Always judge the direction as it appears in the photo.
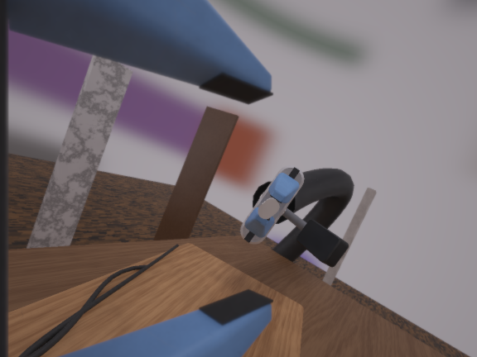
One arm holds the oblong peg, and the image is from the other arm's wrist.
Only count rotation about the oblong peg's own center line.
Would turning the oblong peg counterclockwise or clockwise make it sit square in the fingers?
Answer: Counterclockwise
